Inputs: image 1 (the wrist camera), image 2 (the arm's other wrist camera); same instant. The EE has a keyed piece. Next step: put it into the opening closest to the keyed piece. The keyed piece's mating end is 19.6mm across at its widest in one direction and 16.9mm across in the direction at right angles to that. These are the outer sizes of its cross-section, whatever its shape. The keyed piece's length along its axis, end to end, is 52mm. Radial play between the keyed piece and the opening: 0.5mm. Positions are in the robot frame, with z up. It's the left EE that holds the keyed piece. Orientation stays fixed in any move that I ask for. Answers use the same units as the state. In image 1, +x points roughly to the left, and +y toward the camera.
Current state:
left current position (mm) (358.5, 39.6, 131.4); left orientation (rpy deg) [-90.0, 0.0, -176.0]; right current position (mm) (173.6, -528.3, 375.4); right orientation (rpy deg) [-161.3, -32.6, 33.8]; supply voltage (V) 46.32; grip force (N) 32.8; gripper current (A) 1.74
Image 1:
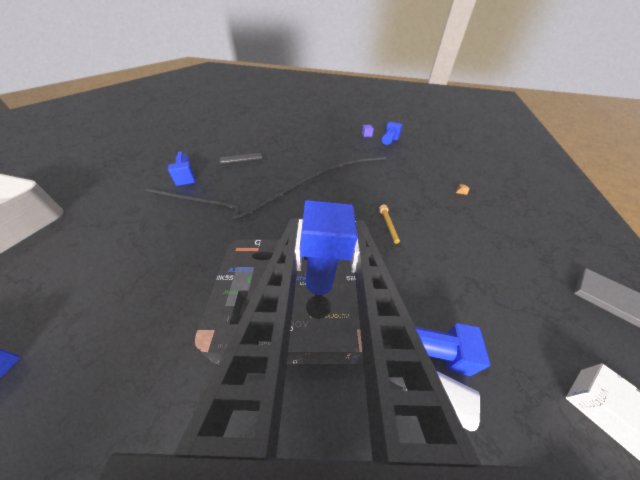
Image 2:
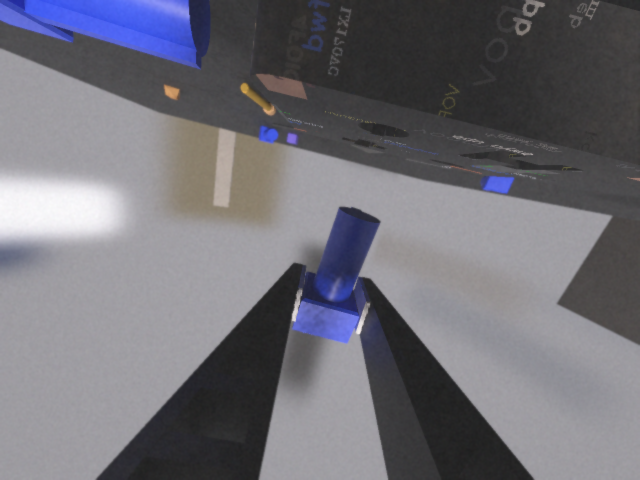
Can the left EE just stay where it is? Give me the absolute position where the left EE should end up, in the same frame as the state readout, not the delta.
(358.5, 39.6, 131.4)
